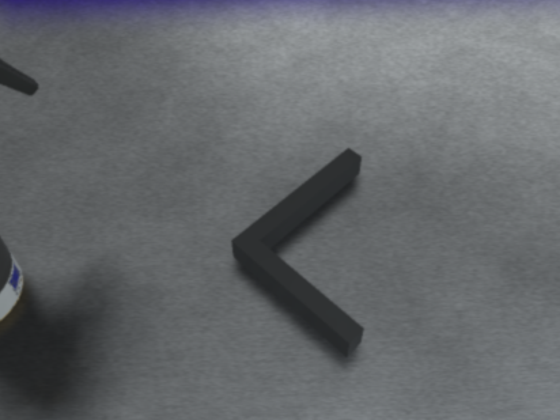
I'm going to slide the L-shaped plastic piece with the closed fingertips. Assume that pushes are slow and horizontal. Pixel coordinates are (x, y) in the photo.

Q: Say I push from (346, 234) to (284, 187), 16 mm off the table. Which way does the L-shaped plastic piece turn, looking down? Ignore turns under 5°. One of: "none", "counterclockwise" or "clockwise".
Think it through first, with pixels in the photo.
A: In the photo, it goes mostly left.
The center of mass is at (300, 241). Projected to the push's height, it's at (300, 236).
The push's line passes above the center of mass.
Pushing left, above the center of mass, turns it counterclockwise.
Answer: counterclockwise
